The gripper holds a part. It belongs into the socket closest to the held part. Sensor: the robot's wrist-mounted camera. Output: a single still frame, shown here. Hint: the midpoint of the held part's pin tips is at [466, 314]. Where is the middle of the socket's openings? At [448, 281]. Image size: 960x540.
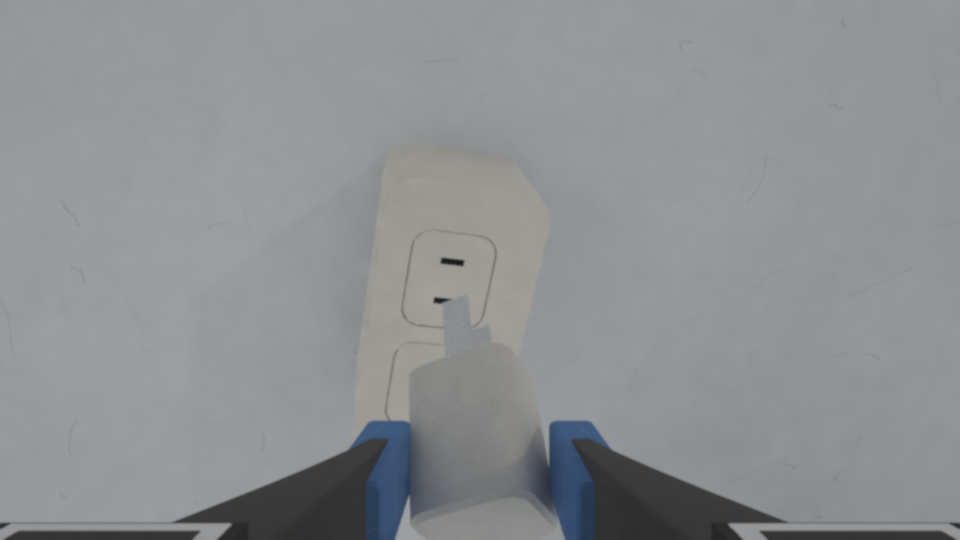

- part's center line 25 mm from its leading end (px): [474, 401]
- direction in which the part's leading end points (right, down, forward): [-0.08, -0.71, 0.70]
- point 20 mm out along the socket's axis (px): [456, 313]
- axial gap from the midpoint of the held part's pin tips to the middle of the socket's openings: 31.6 mm
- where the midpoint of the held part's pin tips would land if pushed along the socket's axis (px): [453, 263]
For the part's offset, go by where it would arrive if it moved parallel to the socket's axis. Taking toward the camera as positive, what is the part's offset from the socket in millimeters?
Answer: 5.4 mm
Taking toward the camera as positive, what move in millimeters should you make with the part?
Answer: -5.4 mm
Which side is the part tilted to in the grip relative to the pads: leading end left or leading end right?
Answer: left
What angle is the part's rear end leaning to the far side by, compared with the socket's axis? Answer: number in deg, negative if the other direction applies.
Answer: 20
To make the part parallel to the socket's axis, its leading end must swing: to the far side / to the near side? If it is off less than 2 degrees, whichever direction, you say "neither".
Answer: far side
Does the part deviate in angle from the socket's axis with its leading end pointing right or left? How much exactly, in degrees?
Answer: 7 degrees right
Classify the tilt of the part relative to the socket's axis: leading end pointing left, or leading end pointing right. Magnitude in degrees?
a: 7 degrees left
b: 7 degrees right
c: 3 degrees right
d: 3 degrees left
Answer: b
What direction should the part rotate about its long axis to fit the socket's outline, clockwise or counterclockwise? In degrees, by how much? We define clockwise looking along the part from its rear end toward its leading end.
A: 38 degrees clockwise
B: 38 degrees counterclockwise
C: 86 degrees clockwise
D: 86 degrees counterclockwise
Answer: A
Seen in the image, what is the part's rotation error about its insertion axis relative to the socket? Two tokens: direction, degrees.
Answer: anticlockwise 38
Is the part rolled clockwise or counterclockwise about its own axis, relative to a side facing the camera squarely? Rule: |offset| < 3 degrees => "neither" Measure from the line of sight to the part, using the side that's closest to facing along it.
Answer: counterclockwise
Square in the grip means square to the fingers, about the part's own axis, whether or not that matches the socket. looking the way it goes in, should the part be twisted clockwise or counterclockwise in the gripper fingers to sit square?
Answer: clockwise
